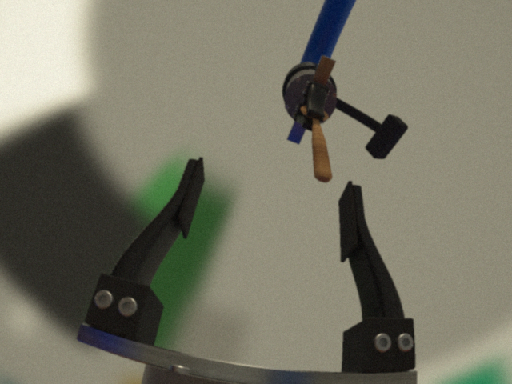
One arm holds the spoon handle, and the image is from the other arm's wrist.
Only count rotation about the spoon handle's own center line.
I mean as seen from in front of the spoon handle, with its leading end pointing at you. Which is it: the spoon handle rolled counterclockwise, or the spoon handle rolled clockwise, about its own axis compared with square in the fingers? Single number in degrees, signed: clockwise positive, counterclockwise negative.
-8
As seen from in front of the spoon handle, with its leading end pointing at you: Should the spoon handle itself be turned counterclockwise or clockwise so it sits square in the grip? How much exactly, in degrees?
8 deg clockwise
